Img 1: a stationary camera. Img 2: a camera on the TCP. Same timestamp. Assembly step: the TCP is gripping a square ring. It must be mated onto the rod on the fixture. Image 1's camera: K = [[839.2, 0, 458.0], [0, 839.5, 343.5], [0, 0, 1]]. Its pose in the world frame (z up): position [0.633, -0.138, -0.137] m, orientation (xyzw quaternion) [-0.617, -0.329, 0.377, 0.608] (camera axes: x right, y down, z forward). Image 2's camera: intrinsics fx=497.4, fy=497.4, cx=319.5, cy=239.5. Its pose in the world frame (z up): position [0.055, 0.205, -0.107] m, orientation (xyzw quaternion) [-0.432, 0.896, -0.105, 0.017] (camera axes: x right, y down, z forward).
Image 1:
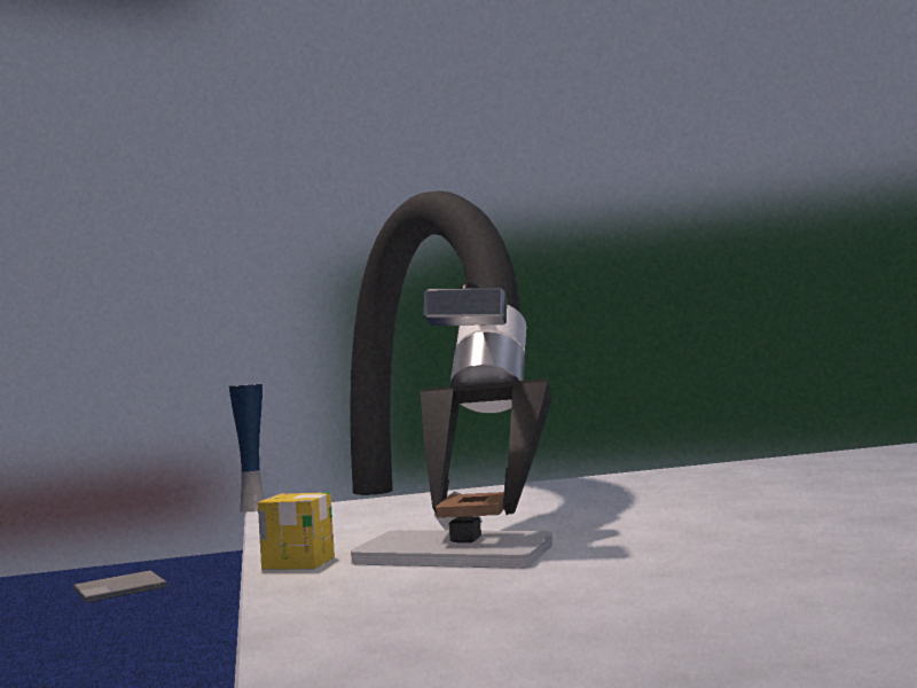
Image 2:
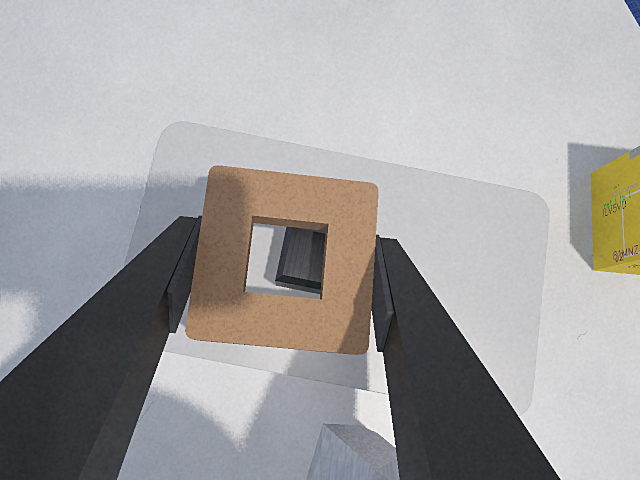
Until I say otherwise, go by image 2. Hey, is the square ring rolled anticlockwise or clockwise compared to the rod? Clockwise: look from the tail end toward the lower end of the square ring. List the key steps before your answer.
Across its lower end, its midline runs from [201, 253] to [368, 270]
Matched to the rod, that would run from [203, 245] to [367, 278]
So it's rolled about 6° anticlockwise
So: Anticlockwise

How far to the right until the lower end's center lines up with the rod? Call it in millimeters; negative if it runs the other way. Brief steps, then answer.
Lower end at [286, 262], rod at [311, 255]
Gap along the axis ≈ 5.7 mm
Pushed straight on, it lands at [286, 265]
Its miss has a component of 25.6 px to the left
Scale that way ≈ 3.29 px/mm
Offset = 25.6 / 3.29 = 7.8 mm
So: 7.8

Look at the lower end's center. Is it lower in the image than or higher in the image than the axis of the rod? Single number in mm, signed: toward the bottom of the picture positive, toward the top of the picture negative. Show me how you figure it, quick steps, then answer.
Lower end at [286, 262], rod at [311, 255]
Gap along the axis ≈ 5.7 mm
Pushed straight on, it lands at [286, 265]
Its miss has a component of 10.1 px toward the bottom of the picture
Scale that way ≈ 3.25 px/mm
Offset = 10.1 / 3.25 = 3.1 mm
So: 3.1

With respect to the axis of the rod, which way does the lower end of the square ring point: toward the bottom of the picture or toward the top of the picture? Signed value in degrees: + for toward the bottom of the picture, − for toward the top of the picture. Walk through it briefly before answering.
Lower end at [286, 262]
10 mm back along its center line: [286, 255]
If it were straight, that would be at [285, 256]
The difference has a component of 1.0 px toward the top of the picture
At about 3.62 px/mm, that's 1.0 / 3.62 = 0.3 mm
Its tail end leans asin(0.3 / 10) = 2° that way, so its lower end points toward the bottom of the picture
So: 2

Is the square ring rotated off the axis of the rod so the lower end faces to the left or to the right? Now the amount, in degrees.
1° left
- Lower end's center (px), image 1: [474, 509]
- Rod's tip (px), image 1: [464, 518]
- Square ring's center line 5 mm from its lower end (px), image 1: [474, 503]
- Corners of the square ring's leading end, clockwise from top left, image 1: [435, 518], [451, 504], [511, 501], [499, 515]
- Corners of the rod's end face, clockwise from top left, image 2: [292, 227], [340, 236], [331, 284], [282, 274]
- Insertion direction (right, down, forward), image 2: [-0.06, 0.20, 0.98]
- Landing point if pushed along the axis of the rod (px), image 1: [475, 517]

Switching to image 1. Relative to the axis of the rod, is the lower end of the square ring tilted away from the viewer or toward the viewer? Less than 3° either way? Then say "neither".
neither
